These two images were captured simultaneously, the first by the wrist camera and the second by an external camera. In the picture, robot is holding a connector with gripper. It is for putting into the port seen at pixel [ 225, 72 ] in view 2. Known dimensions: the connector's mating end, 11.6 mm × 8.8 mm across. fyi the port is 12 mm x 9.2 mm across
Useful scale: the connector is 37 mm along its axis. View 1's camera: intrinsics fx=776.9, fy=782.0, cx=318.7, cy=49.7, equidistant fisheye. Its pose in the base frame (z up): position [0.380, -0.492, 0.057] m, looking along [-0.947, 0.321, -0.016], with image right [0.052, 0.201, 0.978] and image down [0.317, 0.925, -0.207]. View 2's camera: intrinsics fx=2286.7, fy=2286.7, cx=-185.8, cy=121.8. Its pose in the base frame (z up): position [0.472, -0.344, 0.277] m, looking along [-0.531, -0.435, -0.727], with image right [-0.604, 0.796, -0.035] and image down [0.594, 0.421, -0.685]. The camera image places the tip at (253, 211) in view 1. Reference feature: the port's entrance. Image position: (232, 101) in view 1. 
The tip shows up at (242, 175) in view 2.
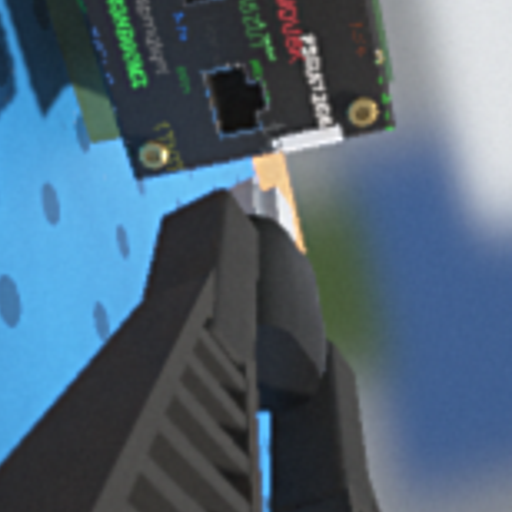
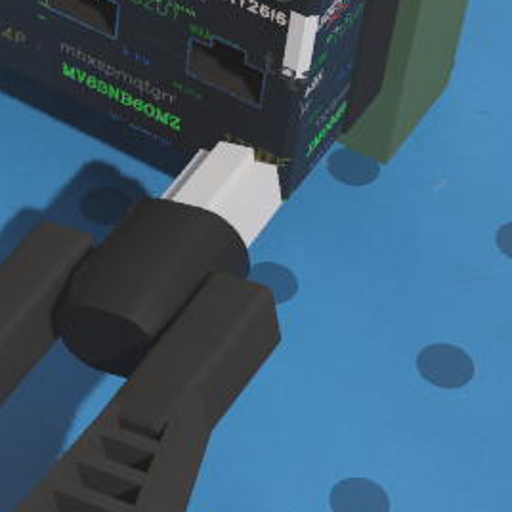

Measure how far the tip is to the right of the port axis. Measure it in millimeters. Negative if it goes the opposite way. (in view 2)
11.1
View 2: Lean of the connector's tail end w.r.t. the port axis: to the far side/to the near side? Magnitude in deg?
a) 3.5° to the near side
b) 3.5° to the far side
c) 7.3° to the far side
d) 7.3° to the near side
a
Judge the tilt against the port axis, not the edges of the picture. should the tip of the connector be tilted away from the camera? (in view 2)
no
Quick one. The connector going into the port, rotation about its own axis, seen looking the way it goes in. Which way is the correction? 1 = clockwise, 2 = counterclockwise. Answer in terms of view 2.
1
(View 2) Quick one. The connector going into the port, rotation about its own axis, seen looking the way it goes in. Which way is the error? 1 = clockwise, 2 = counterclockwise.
2
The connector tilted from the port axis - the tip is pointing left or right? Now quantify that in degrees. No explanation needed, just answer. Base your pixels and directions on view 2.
0.7° left
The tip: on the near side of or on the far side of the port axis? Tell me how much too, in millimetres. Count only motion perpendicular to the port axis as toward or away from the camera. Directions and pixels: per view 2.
5.6 mm to the near side
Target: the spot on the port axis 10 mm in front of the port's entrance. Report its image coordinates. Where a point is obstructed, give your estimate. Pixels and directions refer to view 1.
(228, 124)
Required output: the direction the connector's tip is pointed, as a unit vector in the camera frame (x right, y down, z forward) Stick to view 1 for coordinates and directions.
[-0.11, -0.34, 0.93]
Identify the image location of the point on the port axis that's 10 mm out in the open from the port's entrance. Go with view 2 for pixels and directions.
(189, 113)
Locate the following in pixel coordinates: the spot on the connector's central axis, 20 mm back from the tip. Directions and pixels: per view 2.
(171, 262)
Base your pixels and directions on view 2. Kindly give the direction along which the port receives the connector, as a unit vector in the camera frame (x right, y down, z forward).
[0.60, -0.59, 0.53]
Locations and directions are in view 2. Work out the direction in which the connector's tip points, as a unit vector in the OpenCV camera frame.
[0.58, -0.57, 0.58]
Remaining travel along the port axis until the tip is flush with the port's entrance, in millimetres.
17.0 mm
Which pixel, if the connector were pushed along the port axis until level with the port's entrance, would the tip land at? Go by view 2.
(302, 102)
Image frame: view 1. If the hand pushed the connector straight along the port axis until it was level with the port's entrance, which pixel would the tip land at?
(255, 162)
